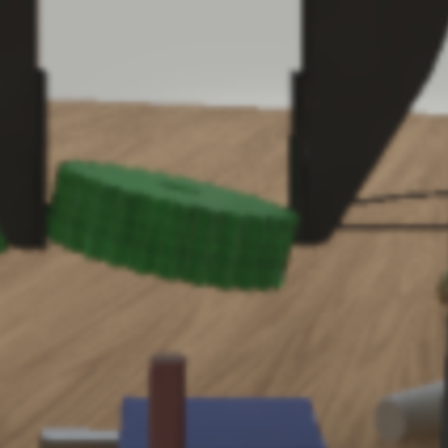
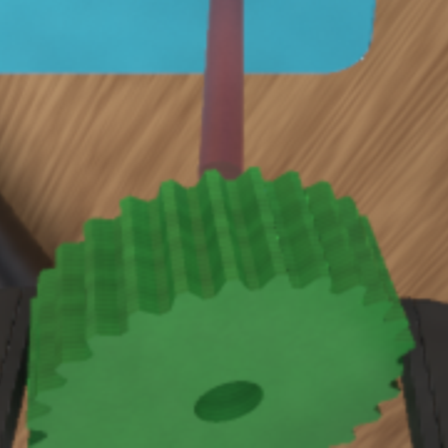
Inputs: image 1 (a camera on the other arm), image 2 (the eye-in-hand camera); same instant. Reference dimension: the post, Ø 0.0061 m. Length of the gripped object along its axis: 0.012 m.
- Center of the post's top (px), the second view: [220, 176]
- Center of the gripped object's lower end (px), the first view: [163, 259]
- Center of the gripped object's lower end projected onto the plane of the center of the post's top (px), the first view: [161, 355]
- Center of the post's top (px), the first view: [168, 357]
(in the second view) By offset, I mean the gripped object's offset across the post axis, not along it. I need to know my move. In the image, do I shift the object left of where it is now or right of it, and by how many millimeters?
Right of it, 0.8 mm
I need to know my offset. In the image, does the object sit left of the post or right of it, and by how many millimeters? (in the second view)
Left of it, 0.8 mm
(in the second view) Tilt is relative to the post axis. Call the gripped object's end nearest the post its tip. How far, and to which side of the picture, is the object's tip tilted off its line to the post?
12° to the left
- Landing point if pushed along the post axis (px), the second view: [214, 169]
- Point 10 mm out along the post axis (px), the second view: [218, 248]
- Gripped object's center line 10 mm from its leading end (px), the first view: [176, 198]
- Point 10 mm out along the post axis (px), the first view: [169, 296]
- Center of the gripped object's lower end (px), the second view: [209, 288]
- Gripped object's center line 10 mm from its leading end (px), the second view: [226, 384]
